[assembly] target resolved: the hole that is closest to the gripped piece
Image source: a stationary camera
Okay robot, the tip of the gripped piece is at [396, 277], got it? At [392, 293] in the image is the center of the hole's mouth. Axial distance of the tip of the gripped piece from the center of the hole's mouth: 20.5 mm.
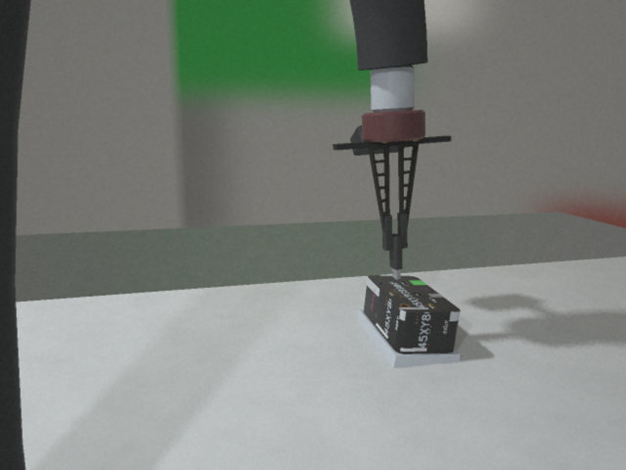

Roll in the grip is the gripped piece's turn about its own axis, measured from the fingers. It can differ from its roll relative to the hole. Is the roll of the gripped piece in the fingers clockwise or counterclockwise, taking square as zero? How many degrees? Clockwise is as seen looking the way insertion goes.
Hard to tell from this view: probably between 30° clockwise and 12° counterclockwise. I'd look again from closer, or from another side.
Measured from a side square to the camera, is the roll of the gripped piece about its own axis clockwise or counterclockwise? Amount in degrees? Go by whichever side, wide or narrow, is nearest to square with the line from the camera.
Hard to tell from this view: probably between 4° clockwise and 39° counterclockwise. I'd look again from closer, or from another side.
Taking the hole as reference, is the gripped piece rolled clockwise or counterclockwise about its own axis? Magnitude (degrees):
Can't tell exactly from this view: somewhere between 9° clockwise and 34° counterclockwise. I'd look again from closer, or from another side.
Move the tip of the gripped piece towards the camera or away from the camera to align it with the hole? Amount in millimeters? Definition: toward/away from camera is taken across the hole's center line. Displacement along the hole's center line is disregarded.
Unclear from this view: somewhere between 1.0 mm away and 16.0 mm away. I'd look again from closer, or from another side.
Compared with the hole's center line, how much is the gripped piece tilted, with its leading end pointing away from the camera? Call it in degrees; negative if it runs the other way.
3
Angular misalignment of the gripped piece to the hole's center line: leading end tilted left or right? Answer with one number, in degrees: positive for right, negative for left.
8
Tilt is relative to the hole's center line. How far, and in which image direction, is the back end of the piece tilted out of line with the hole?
8° to the left
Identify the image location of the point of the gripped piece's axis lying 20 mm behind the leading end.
[395, 260]
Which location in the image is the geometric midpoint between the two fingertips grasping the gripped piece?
[395, 248]
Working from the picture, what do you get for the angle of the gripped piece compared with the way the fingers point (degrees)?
0°
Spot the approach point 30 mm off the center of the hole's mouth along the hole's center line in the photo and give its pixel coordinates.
[395, 268]
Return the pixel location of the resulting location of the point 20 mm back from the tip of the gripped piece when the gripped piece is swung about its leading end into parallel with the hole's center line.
[398, 260]
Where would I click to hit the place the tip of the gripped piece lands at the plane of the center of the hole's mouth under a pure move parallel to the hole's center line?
[393, 295]
